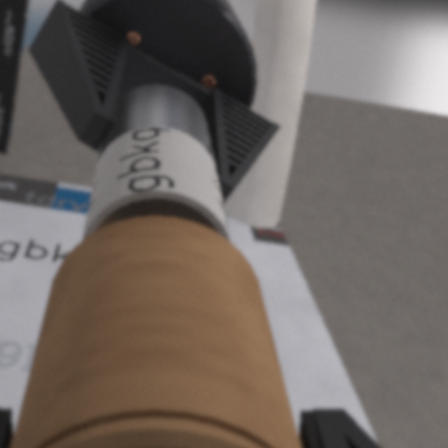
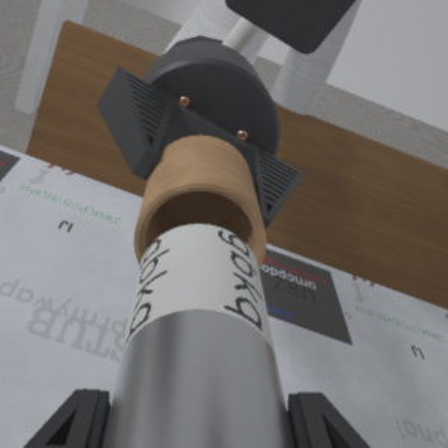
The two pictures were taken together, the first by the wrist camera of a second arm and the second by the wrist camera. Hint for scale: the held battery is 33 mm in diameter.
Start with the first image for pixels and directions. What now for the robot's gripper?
It's lined up and straight, so push it straight in.
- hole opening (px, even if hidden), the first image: (155, 310)
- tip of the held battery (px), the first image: (156, 259)
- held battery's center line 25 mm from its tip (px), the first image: (155, 194)
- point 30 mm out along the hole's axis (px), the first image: (155, 217)
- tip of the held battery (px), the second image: (198, 276)
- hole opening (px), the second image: (199, 244)
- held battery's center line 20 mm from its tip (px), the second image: (198, 334)
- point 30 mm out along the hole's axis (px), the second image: (199, 317)
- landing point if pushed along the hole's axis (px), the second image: (199, 244)
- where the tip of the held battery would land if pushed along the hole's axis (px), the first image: (156, 311)
